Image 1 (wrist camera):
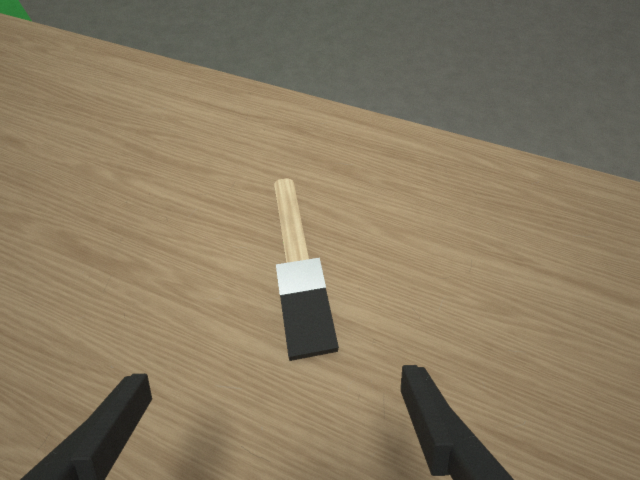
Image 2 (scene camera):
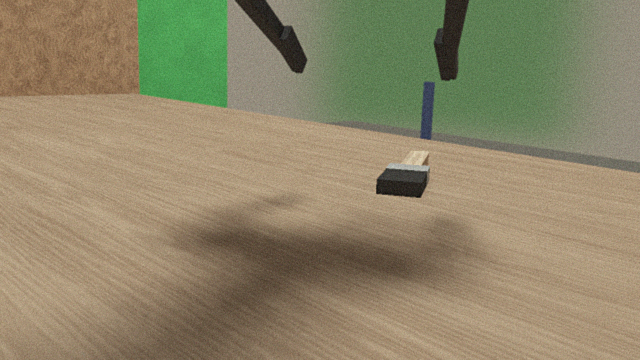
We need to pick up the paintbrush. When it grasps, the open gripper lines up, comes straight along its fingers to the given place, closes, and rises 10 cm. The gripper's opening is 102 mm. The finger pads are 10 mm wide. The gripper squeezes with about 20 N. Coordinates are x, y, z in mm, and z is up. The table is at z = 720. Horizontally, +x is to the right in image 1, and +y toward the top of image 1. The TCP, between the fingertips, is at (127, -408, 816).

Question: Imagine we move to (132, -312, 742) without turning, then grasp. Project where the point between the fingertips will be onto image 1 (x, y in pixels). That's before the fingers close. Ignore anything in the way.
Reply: (302, 263)

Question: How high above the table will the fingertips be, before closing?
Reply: 22 mm

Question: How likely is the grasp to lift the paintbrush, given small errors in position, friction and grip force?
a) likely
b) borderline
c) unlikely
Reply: c
